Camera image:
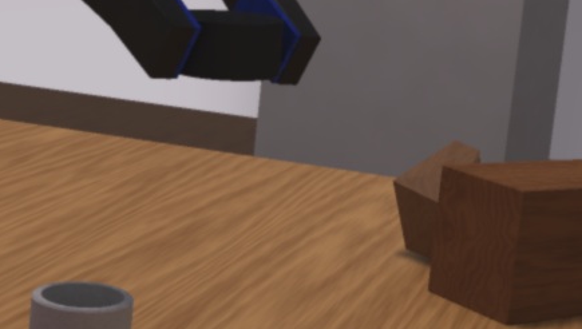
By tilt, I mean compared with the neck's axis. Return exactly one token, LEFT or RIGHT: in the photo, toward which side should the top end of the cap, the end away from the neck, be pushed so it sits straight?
RIGHT

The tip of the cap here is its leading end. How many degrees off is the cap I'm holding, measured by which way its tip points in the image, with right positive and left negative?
2°

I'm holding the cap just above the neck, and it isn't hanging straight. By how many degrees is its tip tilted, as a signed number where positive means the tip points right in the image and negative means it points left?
2°

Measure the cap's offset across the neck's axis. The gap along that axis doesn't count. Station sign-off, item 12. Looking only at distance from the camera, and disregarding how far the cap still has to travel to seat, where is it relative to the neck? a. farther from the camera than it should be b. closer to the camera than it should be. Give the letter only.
a

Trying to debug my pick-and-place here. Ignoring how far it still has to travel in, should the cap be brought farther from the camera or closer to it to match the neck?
Closer

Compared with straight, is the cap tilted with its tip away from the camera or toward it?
It's tilted with its tip away from the camera.

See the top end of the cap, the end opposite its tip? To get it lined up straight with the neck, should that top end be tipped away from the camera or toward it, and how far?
Away from the camera, 2 degrees.

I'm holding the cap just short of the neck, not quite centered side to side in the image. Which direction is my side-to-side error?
Rightward.

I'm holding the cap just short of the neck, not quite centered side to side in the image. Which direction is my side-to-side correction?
Leftward.
